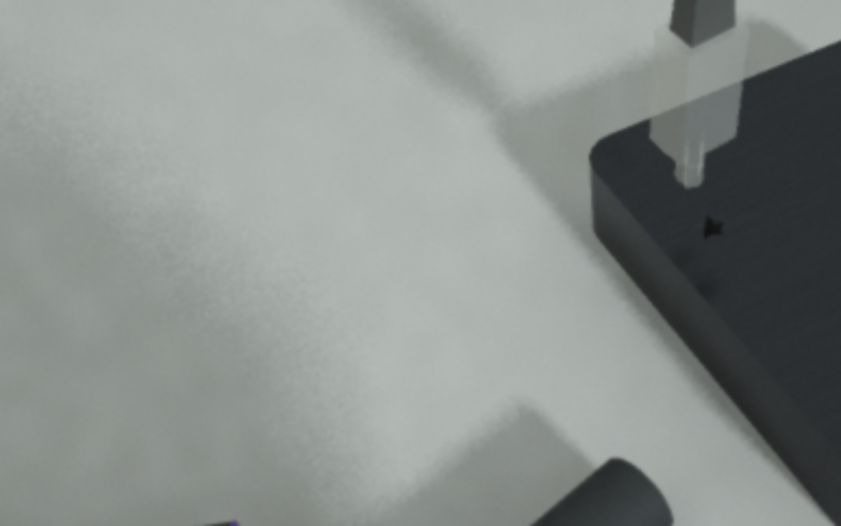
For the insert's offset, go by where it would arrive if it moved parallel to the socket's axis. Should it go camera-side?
Yes.
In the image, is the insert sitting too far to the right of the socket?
No
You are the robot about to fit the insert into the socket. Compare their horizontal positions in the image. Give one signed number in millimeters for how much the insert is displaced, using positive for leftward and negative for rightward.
+3.5 mm
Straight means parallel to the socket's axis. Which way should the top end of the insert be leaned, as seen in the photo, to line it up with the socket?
Left
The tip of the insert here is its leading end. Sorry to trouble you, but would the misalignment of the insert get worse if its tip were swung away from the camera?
Yes
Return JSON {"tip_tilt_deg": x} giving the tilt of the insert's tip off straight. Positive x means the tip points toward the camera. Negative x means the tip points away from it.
{"tip_tilt_deg": -2}
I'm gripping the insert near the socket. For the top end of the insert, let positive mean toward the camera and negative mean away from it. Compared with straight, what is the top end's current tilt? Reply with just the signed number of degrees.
2
